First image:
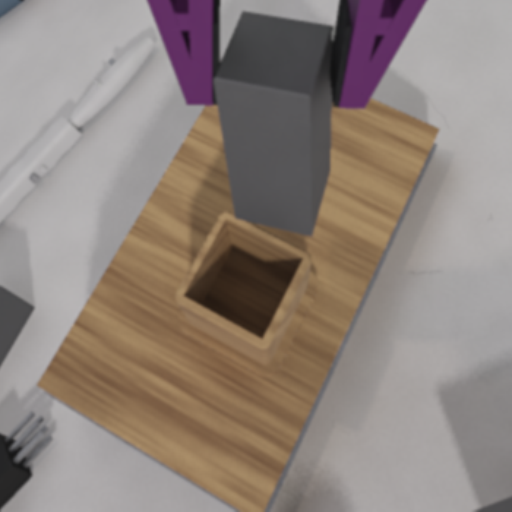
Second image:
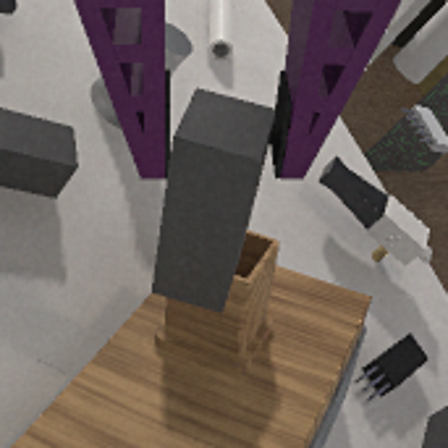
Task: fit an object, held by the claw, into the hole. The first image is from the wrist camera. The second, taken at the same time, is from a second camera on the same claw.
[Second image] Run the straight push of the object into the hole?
Not yet. Tilt the object's rear end 4° to the left and 13° further from the camera, pivoting on its tip. Twist it 12° clockwise, as seen from its rear end. Move the object 5.6 mm to the right and 15.6 mm further from the camera. Then push it straight in.

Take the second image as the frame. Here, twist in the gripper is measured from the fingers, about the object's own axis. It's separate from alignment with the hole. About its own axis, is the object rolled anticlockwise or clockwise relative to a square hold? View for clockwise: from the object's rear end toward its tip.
Clockwise
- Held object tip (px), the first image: [283, 195]
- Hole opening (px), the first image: [243, 276]
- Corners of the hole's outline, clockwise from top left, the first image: [226, 218], [303, 258], [262, 339], [183, 295]
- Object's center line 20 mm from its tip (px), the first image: [279, 132]
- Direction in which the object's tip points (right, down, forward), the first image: [0.08, 0.65, 0.76]
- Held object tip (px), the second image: [196, 276]
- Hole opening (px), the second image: [226, 247]
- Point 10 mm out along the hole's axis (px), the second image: [231, 210]
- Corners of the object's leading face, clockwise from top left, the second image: [172, 241], [238, 260], [222, 314], [151, 293]
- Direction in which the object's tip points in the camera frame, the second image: [-0.12, 0.74, 0.66]
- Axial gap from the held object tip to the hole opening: 2.8 mm
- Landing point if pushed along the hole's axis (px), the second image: [195, 287]
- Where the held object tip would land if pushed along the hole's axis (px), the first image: [283, 199]
